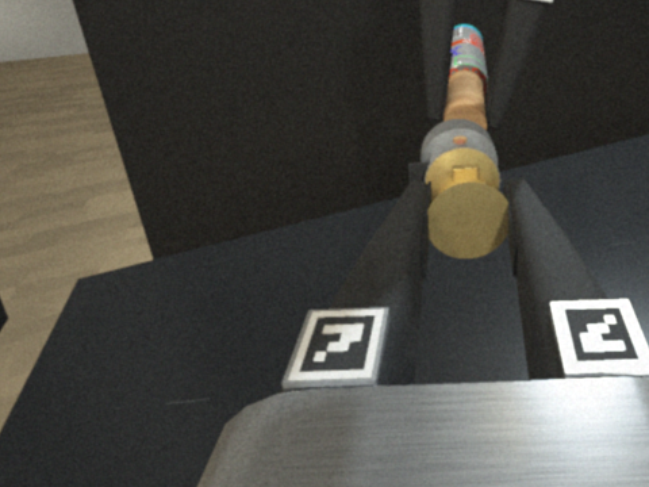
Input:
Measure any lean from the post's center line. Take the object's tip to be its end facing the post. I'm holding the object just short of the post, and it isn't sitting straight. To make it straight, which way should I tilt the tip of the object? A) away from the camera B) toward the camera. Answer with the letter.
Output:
B

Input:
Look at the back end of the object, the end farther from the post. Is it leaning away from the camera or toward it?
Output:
Toward it

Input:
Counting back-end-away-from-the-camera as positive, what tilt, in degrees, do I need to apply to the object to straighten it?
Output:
7 degrees

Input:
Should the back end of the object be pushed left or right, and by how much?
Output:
Left, 4°

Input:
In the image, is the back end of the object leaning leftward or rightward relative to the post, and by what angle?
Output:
Rightward, 4°

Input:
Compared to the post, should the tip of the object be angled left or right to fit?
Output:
Right.

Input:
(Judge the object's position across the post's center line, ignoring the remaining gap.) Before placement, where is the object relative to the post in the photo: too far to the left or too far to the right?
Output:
It's too far to the left.

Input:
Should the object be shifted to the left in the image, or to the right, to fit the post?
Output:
It should be shifted to the right.

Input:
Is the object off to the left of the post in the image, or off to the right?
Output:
It's off to the left.
